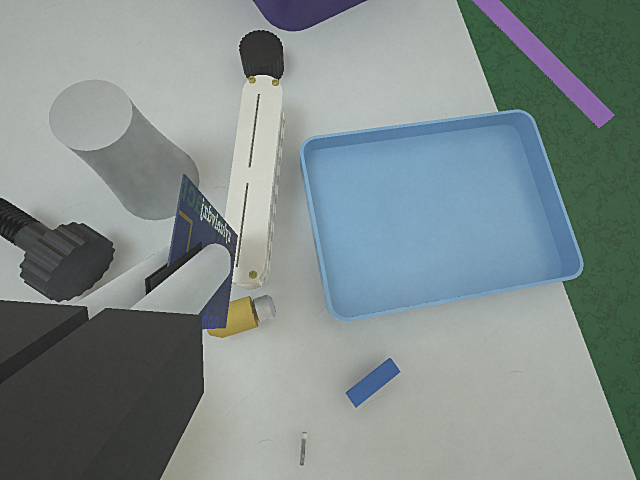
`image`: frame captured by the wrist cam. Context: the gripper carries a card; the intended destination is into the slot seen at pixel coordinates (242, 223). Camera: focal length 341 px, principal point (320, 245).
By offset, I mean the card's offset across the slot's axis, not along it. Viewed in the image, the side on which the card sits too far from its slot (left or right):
Left

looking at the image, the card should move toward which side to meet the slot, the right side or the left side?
the right side

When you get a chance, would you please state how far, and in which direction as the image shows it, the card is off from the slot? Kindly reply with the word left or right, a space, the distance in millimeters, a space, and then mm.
left 3.5 mm

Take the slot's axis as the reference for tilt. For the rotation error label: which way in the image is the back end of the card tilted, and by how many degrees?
Left, 2.6°

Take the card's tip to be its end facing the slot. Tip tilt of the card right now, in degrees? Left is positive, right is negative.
-2.6°

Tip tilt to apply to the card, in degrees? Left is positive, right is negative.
+2.6°

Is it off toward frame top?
No

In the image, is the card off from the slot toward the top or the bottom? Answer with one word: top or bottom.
bottom
